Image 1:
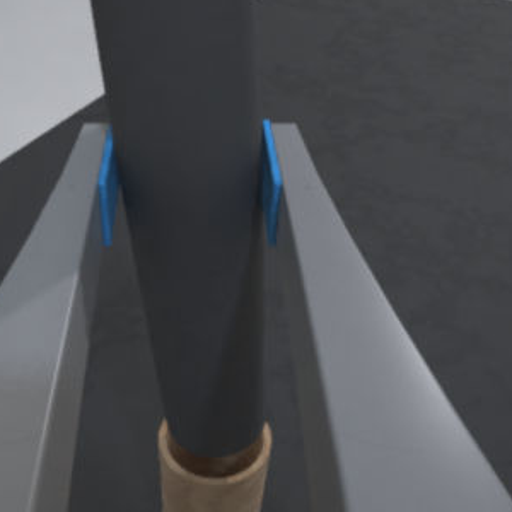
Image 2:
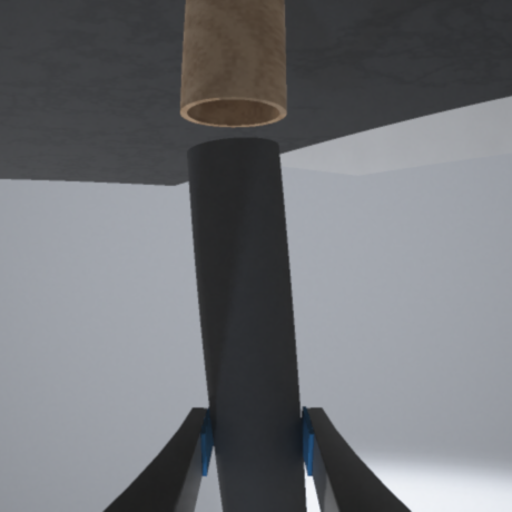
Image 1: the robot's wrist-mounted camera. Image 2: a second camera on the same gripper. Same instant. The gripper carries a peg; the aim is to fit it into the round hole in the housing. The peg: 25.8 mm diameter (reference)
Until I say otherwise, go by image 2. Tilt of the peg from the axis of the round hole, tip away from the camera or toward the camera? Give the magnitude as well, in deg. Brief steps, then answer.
Tip at [233, 149]
50 mm back along its center line: [247, 329]
If it were straight, that would be at [233, 329]
The difference has a component of 1.2 px toward the camera
At about 0.71 px/mm, that's 1.2 / 0.71 = 1.7 mm
Its rear end leans asin(1.7 / 50) = 2° that way, so its tip points away from the camera
So: away, 2°
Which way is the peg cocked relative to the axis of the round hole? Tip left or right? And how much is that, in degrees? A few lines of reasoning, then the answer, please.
Tip at [233, 149]
50 mm back along its center line: [247, 329]
If it were straight, that would be at [233, 329]
The difference has a component of 14.8 px right
At about 3.61 px/mm, that's 14.8 / 3.61 = 4.1 mm
Its rear end leans asin(4.1 / 50) = 5° that way, so its tip points left
So: left, 5°
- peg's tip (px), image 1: [216, 415]
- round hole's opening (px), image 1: [215, 437]
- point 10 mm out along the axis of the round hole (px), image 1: [216, 417]
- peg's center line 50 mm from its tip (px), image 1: [202, 283]
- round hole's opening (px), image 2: [233, 113]
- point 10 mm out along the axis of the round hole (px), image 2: [233, 148]
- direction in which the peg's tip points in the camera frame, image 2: [-0.08, -1.00, 0.03]
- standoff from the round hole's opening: 10.5 mm
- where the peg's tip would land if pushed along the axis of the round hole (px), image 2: [233, 113]
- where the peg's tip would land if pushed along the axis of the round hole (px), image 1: [215, 437]
